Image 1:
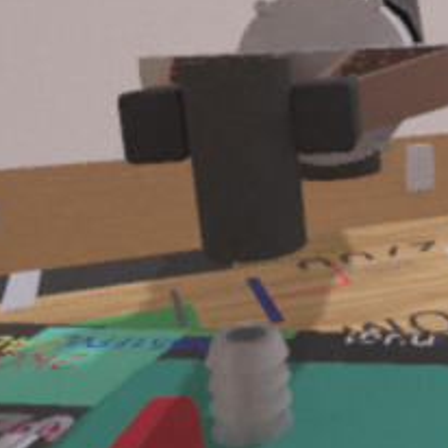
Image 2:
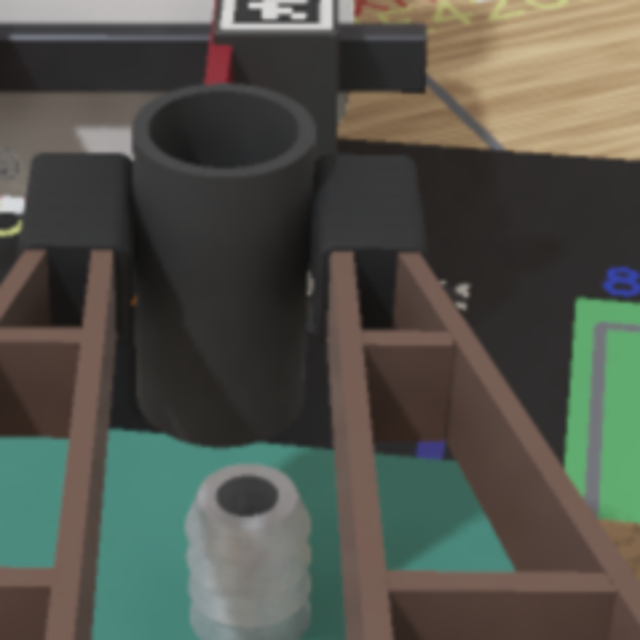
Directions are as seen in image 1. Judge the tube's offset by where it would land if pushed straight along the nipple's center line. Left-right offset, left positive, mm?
-2.7 mm
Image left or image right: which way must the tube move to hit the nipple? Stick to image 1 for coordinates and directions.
Image left
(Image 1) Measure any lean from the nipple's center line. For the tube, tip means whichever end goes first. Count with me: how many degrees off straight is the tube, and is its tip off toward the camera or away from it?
2 degrees, toward the camera.
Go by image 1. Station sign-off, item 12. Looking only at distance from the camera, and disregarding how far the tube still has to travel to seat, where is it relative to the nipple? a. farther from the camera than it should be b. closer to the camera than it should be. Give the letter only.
a
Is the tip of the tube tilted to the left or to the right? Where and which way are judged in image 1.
The tip is tilted to the right.
